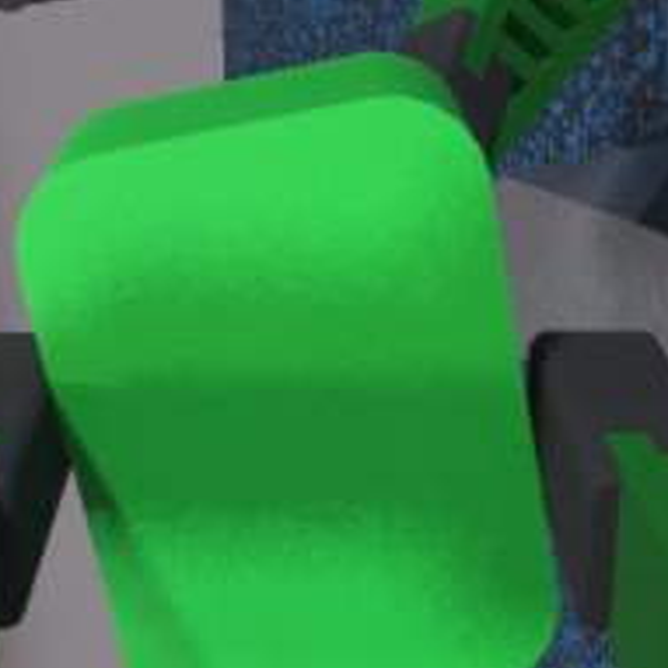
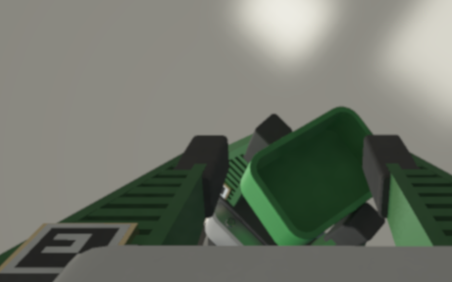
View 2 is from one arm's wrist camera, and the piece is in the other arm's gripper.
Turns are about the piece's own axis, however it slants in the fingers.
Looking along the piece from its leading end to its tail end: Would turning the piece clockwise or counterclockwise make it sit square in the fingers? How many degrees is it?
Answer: 11° counterclockwise
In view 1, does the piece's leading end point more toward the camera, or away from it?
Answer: away
